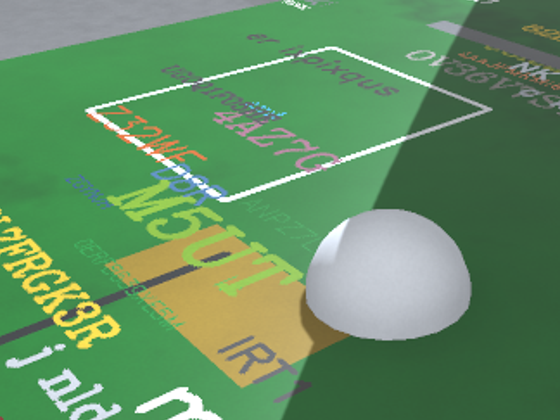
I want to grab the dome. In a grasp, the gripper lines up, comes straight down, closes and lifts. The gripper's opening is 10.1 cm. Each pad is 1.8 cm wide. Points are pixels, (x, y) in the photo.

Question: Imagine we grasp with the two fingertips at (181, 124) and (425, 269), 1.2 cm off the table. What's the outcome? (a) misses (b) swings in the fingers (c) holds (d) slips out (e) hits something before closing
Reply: e
